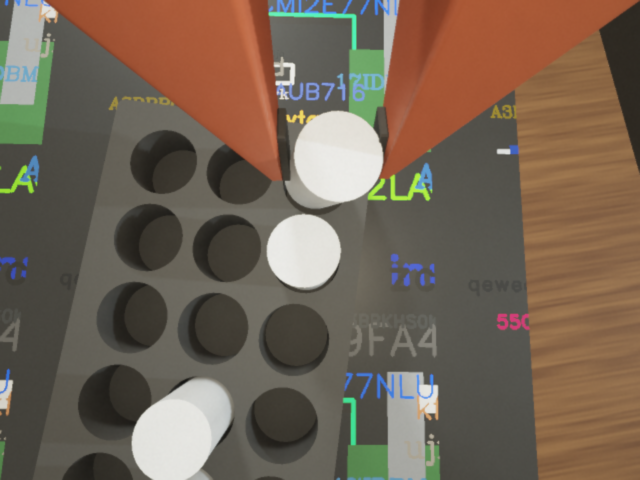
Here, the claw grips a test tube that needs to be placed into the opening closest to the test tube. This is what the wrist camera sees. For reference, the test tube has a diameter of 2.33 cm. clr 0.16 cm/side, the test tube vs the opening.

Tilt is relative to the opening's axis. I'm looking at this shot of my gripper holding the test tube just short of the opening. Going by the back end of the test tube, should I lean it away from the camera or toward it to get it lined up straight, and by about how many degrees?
Away from the camera, 10°
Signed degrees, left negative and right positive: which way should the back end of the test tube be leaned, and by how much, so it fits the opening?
-7°
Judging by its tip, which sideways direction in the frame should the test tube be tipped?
Right
